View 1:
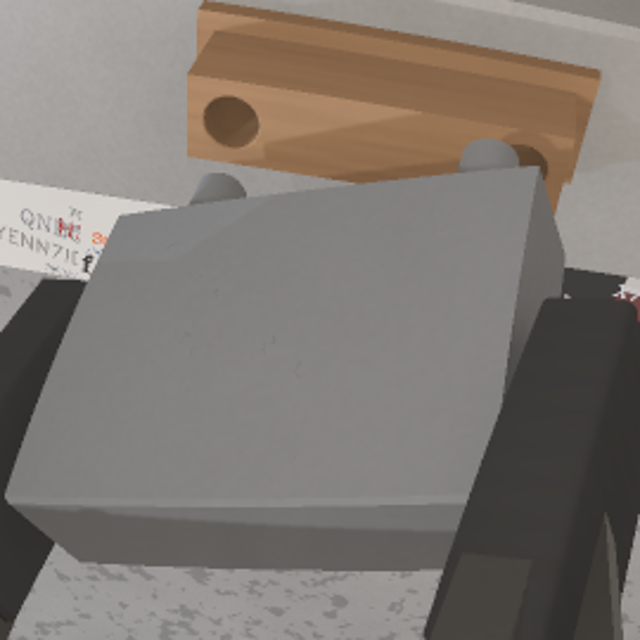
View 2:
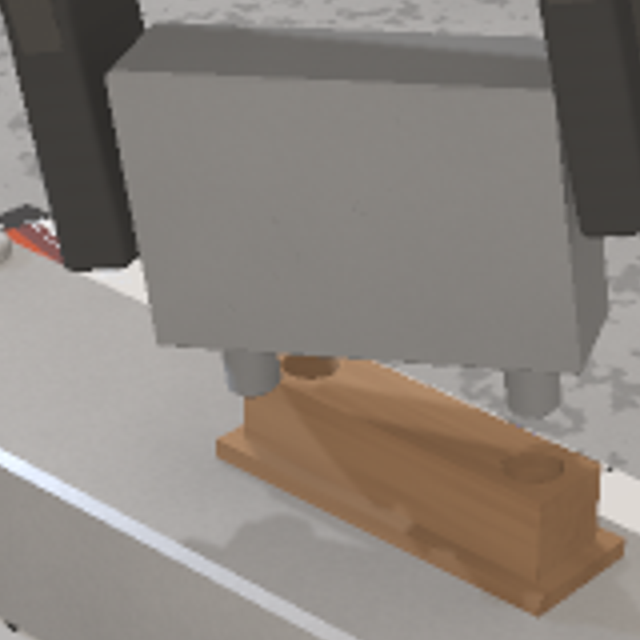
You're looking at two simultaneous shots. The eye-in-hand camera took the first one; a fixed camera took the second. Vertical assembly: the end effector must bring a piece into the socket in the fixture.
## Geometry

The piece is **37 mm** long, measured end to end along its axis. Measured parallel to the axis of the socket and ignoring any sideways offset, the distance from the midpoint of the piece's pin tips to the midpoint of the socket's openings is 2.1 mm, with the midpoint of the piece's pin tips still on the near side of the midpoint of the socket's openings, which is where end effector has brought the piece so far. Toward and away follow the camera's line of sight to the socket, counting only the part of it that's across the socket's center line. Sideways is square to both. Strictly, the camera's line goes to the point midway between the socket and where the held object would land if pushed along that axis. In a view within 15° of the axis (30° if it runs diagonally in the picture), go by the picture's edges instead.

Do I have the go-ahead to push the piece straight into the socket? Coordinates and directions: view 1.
No. Swing the piece's tail end 2 degrees right and 9 degrees towards the camera, pivoting on its leading end. Turn it 23 degrees clockwise, as seen from its tail end. Move the piece 1 mm right and 2 mm towards the camera. Then slide it straight in.
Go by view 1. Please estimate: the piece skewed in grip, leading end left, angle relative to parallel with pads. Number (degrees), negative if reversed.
8
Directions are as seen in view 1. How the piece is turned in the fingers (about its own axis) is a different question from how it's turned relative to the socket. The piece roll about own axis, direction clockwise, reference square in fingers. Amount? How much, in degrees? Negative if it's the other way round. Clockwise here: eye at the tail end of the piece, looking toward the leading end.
0
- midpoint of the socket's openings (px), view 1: (372, 146)
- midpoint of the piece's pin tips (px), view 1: (349, 171)
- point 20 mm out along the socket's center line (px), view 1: (332, 292)
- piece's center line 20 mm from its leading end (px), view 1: (292, 346)
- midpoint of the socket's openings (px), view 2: (418, 413)
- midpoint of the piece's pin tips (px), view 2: (393, 395)
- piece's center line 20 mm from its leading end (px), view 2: (368, 217)
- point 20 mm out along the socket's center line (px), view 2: (425, 228)
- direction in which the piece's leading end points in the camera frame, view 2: [0.06, 0.89, 0.45]
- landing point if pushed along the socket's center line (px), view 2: (392, 414)
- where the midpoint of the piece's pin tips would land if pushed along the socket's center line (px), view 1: (353, 158)
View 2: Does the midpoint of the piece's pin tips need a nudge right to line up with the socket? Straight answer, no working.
yes
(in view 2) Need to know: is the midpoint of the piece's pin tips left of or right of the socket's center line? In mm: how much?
2 mm left
